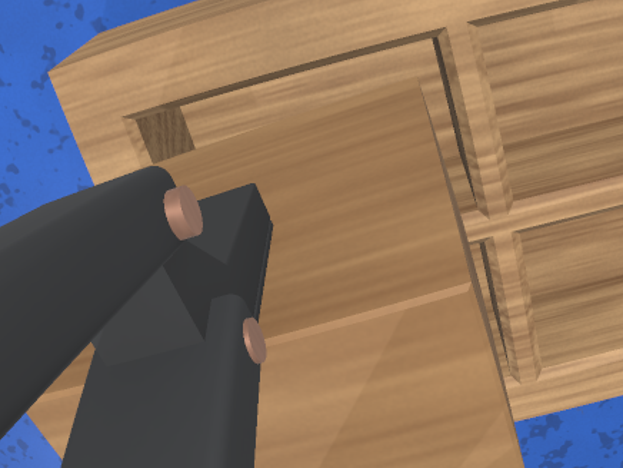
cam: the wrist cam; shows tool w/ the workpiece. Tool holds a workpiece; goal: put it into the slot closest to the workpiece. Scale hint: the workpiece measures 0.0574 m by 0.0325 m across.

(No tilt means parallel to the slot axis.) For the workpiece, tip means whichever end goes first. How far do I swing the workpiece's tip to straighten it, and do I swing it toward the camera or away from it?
3°, away from the camera

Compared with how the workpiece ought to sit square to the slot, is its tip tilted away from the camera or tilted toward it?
Toward it

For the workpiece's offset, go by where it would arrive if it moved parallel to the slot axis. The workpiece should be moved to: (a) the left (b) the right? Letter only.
b

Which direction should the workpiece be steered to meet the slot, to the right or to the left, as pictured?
It should be steered to the right.

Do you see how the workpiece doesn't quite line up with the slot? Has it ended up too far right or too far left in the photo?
It's ended up too far left.

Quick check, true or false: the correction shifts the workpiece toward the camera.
True

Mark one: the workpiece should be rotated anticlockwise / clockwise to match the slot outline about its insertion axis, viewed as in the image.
clockwise

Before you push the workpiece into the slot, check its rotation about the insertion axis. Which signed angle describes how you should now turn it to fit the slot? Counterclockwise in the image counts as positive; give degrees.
-4°
